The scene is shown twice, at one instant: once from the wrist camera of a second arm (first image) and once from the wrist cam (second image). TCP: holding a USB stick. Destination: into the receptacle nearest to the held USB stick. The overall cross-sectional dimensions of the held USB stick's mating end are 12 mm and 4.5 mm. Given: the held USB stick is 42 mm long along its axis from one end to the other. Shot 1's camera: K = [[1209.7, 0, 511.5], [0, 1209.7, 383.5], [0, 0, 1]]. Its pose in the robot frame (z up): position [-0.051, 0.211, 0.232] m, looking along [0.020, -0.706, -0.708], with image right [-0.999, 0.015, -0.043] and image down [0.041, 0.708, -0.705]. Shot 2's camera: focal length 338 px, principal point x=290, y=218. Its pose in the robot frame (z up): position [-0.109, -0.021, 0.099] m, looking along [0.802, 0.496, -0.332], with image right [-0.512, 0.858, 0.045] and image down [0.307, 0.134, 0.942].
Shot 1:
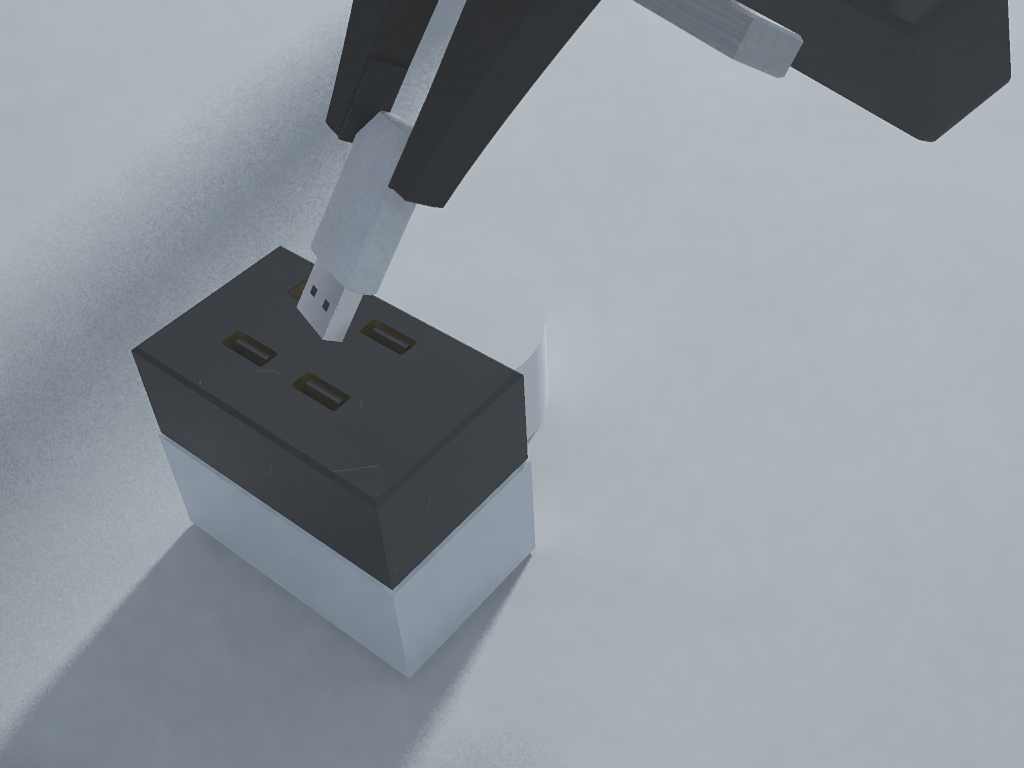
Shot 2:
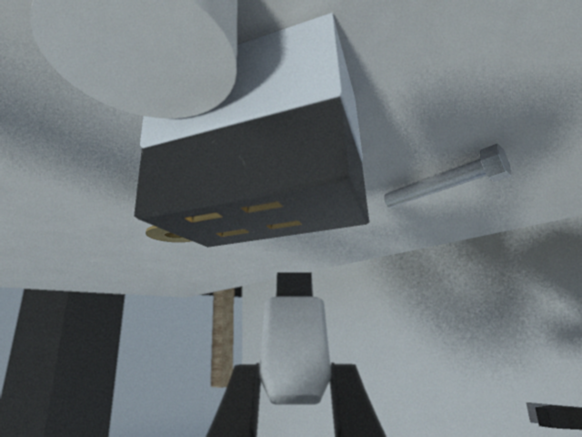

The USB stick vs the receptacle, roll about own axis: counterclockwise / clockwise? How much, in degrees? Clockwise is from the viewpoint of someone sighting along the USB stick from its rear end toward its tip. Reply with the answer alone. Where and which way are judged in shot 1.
20° clockwise
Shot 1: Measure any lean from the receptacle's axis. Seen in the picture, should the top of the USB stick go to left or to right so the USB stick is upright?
left
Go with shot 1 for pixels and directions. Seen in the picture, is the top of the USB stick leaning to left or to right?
right
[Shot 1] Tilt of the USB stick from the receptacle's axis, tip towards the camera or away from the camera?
towards
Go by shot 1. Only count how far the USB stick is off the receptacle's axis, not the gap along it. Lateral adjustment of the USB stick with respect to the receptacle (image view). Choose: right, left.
Left
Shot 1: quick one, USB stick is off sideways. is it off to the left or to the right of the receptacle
to the right
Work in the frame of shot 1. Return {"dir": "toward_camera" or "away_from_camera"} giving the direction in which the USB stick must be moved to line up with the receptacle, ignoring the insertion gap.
{"dir": "away_from_camera"}
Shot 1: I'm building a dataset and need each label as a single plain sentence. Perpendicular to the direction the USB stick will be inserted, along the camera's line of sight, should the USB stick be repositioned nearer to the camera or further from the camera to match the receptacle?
It should be repositioned further from the camera.
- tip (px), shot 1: x=318, y=325
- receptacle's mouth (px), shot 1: x=320, y=391
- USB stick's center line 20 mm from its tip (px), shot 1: x=358, y=233
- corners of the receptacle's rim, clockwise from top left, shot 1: x=290, y=385, x=307, y=370, x=351, y=397, x=333, y=411
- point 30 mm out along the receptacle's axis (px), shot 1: x=295, y=277
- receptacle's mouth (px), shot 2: x=284, y=225
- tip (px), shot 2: x=294, y=276
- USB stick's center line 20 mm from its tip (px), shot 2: x=294, y=325
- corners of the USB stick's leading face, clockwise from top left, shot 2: x=276, y=271, x=311, y=271, x=311, y=280, x=277, y=281
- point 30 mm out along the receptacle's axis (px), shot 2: x=287, y=309
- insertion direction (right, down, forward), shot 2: [-0.04, -0.94, 0.33]
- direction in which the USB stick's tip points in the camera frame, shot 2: [0.00, -0.59, 0.80]
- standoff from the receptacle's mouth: 19.3 mm
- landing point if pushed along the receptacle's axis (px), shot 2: x=291, y=223
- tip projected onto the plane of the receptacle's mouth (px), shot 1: x=333, y=396
